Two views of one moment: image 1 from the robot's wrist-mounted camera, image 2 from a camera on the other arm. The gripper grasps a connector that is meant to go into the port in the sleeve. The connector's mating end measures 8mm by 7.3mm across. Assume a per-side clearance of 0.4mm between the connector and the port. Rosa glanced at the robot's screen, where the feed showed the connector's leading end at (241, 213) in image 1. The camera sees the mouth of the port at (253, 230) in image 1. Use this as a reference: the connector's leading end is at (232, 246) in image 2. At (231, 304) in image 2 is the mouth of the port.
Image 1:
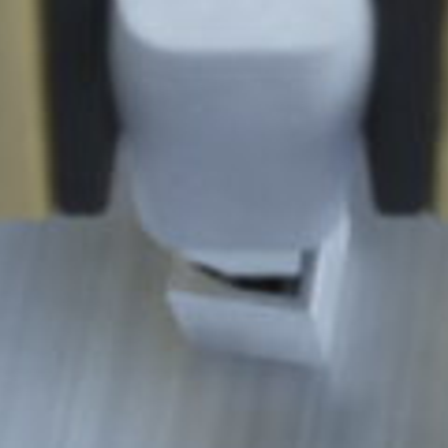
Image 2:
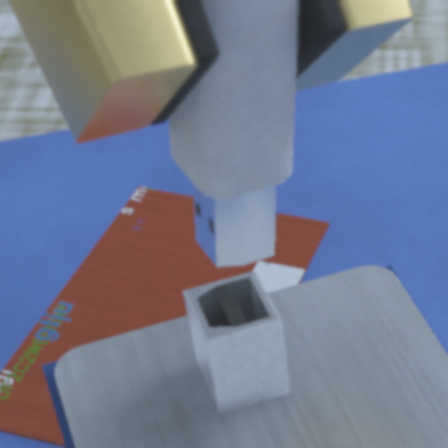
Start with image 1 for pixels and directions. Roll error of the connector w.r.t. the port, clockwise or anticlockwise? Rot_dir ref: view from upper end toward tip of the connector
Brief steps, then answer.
Across its tip, its midline runs from (183, 213) to (299, 213)
Matched to the port, that would run from (184, 204) to (298, 223)
So it's rolled about 10° anticlockwise
Answer: anticlockwise
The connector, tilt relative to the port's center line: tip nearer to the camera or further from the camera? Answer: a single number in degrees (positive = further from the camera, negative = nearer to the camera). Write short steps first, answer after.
Tip at (241, 213)
30 mm back along its center line: (241, 29)
If it were straight, that would be at (175, 15)
The difference has a component of 32.1 px nearer to the camera
At about 19.27 px/mm, that's 32.1 / 19.27 = 1.7 mm
Its upper end leans asin(1.7 / 30) = 3° that way, so its tip points further from the camera
Answer: 3
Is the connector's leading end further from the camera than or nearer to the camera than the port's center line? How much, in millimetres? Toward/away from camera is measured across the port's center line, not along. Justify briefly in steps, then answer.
Image 1: tip at (241, 213), port at (253, 230)
Image 2: tip at (232, 246), port at (231, 304)
Let g be the gap along the axis, d the offset away from image 1's camera, and s the offset to the right in image 1
s ≈ -0.4 mm
In image 1 it looks 1.3 mm out along the axis: 0.32 g + 0.95 d + 0.01 s = 1.3
In image 2 it looks 7.1 mm out along the axis: 0.73 g + 0.53 d + 0.42 s = 7.1
Solving: g = 11.9 mm, d = -2.6 mm
Answer: nearer, 2.6 mm
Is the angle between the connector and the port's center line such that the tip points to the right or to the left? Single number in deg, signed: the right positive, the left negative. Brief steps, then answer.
Tip at (241, 213)
30 mm back along its center line: (241, 29)
If it were straight, that would be at (175, 15)
The difference has a component of 57.9 px to the right
At about 21.2 px/mm, that's 57.9 / 21.2 = 2.7 mm
Its upper end leans asin(2.7 / 30) = 5° that way, so its tip points to the left
Answer: -5
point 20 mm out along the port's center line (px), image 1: (220, 128)
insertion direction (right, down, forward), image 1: [0.10, 0.31, 0.94]
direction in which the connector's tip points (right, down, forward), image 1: [0.00, 0.29, 0.96]
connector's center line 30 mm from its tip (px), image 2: (229, 19)
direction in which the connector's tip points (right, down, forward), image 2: [-0.11, 0.69, 0.71]
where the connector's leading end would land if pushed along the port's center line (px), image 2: (243, 314)
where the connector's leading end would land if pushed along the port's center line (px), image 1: (258, 266)
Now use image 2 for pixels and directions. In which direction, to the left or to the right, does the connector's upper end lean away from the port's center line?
right
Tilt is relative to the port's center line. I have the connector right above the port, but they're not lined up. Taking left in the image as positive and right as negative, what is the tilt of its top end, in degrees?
-6°
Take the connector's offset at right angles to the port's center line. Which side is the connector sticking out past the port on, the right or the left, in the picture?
right
